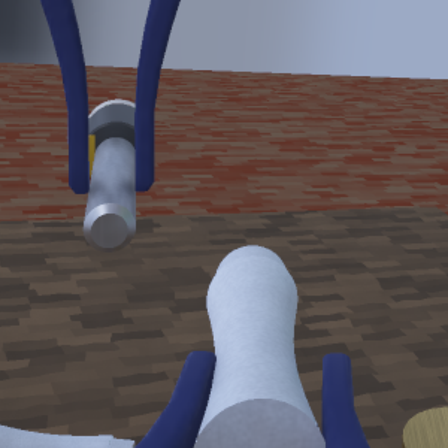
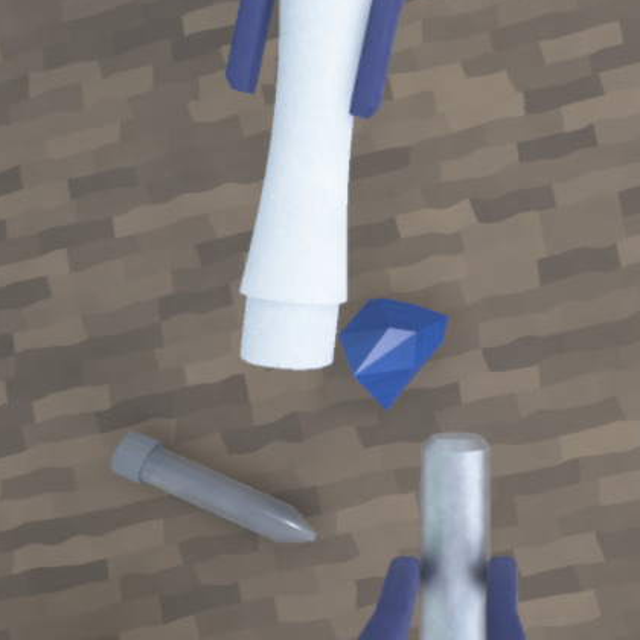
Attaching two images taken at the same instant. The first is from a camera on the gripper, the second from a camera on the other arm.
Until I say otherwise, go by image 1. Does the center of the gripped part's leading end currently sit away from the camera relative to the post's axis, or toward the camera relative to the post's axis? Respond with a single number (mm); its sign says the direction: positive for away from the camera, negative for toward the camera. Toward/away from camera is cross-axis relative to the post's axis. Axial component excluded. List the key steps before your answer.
Image 1: leading end at [251, 281], post at [109, 230]
Image 2: leading end at [286, 359], post at [455, 435]
Let g be the gap along the axis, d the offset away from image 1's camera, and s the offset to the right in image 1
s ≈ 27.3 mm
In image 1 it looks 9.2 mm out along the axis: 0.37 g + 0.91 d - 0.18 s = 9.2
In image 2 it looks 12.4 mm out along the axis: 0.99 g + 0.16 d - 0.01 s = 12.4
Solving: g = 11.0 mm, d = 11.0 mm
Answer: +11.0

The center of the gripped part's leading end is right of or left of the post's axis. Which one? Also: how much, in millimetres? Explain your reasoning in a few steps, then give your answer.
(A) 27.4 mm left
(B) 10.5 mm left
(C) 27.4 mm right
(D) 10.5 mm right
Leading end at [251, 281], post at [109, 230]
Gap along the axis ≈ 11.1 mm
Pushed straight on, it lands at [245, 258]
Its miss has a component of 131.7 px right
Scale that way ≈ 4.81 px/mm
Offset = 131.7 / 4.81 = 27.4 mm
Answer: C

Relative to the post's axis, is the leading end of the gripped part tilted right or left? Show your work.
Leading end at [251, 281]
50 mm back along its center line: [256, 397]
If it were straight, that would be at [294, 429]
The difference has a component of 34.3 px left
At about 6.84 px/mm, that's 34.3 / 6.84 = 5.0 mm
Its back end leans asin(5.0 / 50) = 6° that way, so its leading end points right
Answer: right

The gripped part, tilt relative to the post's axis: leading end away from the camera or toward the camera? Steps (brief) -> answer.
If it were straight, the gripped part would be seen about 26° from end-on
It's seen about 19° from end-on
Its back end leans 26 - 19 = 7° toward the camera, so its leading end points away from the camera
Answer: away
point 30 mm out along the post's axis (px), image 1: [104, 296]
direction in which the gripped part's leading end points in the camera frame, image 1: [-0.09, -0.04, 1.00]
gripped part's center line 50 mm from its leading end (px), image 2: [320, 59]
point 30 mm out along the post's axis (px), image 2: [456, 242]
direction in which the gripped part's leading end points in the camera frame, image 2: [-0.11, 0.99, 0.00]
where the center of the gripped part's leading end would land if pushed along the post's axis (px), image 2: [285, 428]

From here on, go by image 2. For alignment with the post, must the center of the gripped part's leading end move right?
yes
